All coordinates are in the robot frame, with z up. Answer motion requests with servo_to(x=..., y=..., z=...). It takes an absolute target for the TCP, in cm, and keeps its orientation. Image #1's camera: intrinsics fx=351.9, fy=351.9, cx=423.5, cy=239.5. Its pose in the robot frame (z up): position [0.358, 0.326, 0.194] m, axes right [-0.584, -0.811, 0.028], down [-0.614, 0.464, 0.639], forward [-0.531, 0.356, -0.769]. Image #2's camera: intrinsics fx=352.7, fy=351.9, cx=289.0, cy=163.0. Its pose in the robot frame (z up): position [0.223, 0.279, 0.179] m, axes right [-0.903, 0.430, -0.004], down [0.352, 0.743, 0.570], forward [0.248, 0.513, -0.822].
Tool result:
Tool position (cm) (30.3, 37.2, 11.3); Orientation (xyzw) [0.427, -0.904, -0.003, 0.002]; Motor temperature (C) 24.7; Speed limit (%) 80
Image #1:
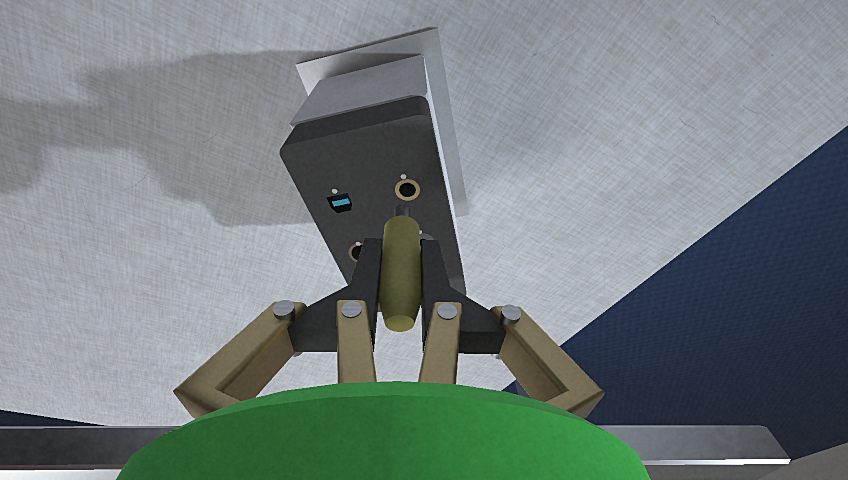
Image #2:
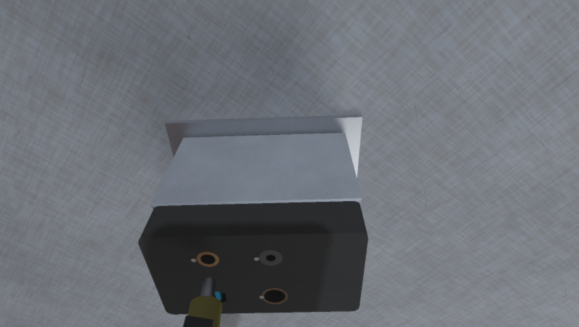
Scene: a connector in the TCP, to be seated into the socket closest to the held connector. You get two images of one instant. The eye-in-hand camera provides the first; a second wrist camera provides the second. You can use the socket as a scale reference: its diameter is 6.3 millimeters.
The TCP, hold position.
servo_to(x=30.3, y=37.2, z=11.3)
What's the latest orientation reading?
[0.427, -0.904, -0.003, 0.002]
